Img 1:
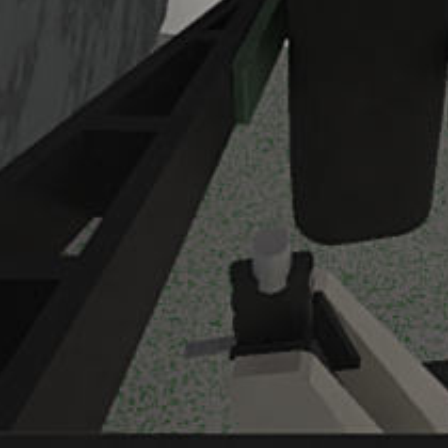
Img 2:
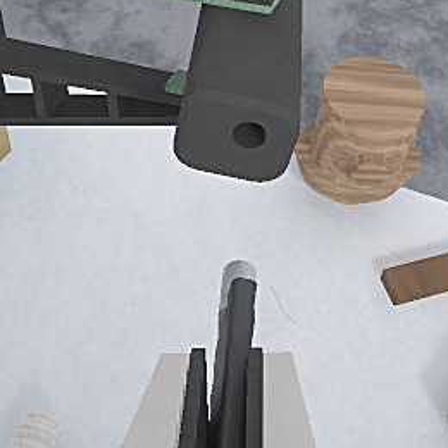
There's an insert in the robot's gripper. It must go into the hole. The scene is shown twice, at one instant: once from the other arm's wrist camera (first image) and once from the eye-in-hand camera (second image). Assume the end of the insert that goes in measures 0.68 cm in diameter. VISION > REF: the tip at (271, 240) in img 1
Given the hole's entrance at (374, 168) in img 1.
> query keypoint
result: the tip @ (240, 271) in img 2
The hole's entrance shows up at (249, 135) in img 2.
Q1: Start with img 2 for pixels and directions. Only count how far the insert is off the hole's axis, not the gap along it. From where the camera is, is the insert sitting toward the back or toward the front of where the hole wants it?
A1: back
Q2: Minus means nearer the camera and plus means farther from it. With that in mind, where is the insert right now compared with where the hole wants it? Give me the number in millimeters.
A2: +17.8 mm
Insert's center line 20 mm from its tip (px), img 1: (272, 303)
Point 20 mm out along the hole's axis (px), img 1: (369, 240)
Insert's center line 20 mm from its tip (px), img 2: (232, 358)
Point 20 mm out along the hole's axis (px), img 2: (242, 204)
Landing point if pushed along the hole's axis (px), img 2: (246, 197)
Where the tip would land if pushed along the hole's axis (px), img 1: (268, 165)
